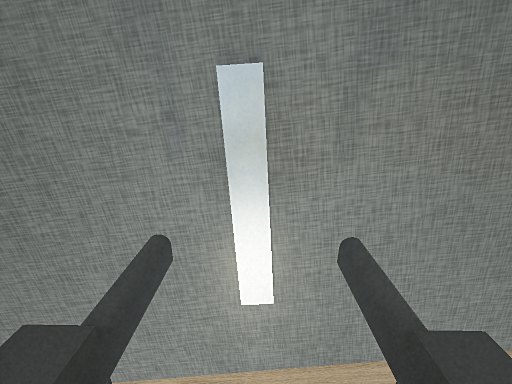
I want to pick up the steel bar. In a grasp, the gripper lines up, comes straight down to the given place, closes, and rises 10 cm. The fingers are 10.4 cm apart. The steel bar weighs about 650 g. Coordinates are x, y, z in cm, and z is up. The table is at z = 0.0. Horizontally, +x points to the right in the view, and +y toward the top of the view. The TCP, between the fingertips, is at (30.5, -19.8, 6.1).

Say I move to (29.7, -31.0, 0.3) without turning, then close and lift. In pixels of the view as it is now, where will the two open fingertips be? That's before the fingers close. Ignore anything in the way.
(196, 310) and (298, 312)

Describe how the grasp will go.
The fingers miss it, and close on air.
